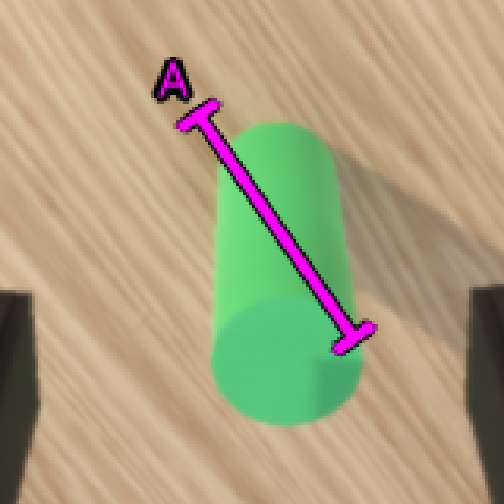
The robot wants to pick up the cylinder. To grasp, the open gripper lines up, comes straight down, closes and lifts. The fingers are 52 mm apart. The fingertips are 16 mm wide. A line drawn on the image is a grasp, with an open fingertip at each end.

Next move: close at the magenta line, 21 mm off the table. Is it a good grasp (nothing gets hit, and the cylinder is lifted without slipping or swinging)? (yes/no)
yes
